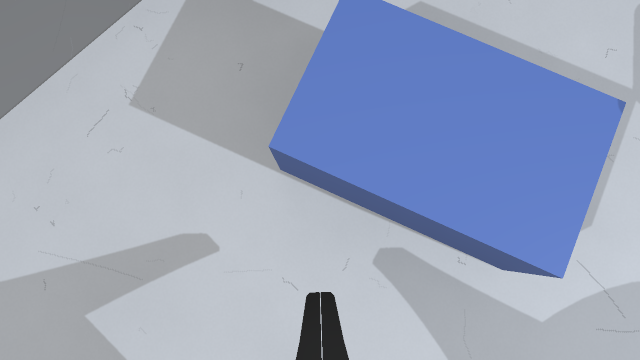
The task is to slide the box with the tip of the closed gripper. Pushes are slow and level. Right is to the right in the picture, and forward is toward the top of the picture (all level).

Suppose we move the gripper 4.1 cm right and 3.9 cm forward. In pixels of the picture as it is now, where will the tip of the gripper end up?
(466, 150)

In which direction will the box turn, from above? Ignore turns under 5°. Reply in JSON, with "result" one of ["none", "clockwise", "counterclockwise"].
{"result": "counterclockwise"}
